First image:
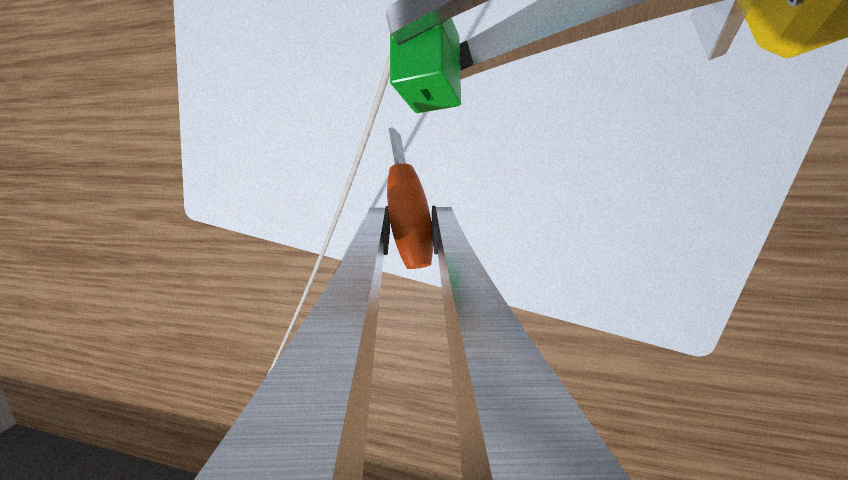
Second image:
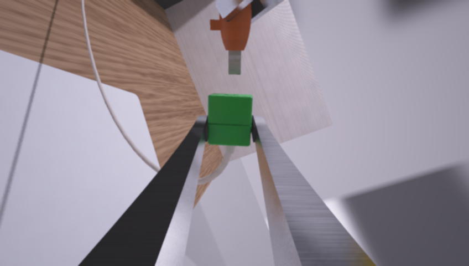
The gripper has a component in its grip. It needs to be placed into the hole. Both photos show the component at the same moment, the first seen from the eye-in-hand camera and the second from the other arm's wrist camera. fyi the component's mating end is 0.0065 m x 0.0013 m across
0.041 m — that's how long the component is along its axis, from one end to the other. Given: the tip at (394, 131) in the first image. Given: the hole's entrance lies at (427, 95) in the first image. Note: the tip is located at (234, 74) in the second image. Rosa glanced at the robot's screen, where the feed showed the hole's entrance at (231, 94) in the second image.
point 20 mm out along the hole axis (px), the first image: (428, 160)
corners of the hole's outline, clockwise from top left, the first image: (419, 90), (426, 88), (434, 100), (428, 101)
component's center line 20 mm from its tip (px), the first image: (406, 194)
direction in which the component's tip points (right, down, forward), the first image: [-0.18, -0.97, 0.19]
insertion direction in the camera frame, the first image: [-0.01, -0.99, 0.15]
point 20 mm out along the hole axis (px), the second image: (232, 52)
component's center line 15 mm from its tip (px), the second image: (234, 43)
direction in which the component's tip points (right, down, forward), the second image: [-0.01, 0.92, 0.40]
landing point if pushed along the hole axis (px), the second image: (234, 93)
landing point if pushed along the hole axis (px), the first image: (394, 100)
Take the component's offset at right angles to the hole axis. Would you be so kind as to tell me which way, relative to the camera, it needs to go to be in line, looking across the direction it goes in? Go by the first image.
Toward the camera
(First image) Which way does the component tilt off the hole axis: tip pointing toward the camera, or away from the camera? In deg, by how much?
3° away
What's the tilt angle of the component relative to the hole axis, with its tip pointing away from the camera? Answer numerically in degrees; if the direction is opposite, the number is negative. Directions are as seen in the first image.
3
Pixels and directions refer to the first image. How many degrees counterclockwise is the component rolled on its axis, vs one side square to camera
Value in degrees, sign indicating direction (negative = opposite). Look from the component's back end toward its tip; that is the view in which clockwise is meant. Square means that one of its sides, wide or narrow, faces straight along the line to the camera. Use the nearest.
18
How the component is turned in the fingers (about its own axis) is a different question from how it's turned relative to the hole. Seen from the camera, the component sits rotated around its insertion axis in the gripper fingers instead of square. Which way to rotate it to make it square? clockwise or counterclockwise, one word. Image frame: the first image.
clockwise
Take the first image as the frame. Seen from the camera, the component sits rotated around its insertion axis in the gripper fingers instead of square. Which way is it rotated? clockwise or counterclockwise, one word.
counterclockwise
